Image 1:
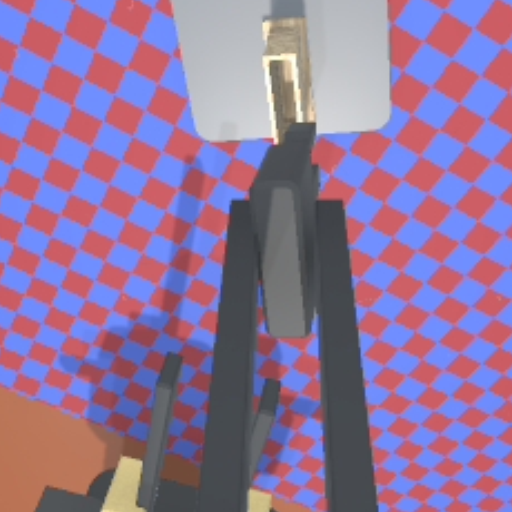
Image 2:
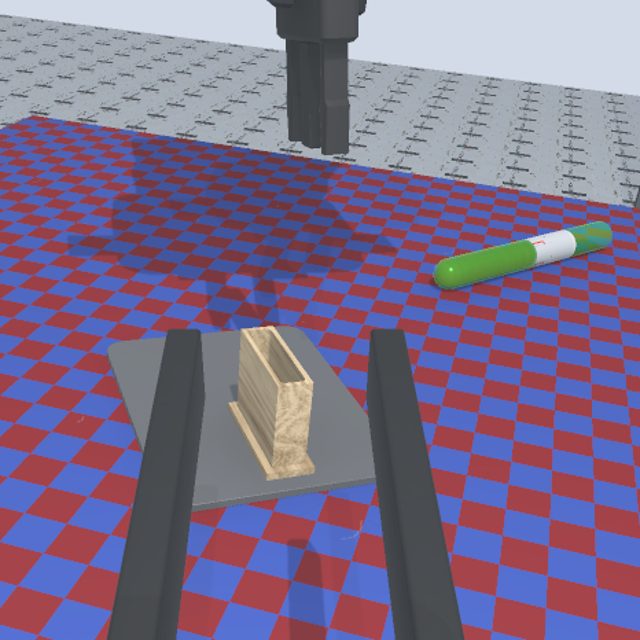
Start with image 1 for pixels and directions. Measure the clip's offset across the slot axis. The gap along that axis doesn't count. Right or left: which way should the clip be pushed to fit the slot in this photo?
It should be pushed to the left.

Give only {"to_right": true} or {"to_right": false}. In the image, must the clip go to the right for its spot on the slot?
{"to_right": false}

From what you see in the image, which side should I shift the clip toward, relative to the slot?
The left

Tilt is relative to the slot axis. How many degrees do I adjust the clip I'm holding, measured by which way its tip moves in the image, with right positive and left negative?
-5.0°

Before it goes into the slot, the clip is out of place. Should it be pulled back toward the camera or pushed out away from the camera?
Pushed out

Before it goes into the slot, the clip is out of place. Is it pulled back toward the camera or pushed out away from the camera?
Pulled back

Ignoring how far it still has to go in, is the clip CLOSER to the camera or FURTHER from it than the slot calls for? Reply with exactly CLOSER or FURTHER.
CLOSER

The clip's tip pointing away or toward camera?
away

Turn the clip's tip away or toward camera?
toward

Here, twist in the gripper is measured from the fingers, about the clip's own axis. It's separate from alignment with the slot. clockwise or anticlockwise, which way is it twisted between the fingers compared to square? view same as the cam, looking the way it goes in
anticlockwise

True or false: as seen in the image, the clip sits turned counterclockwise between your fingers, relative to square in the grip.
True
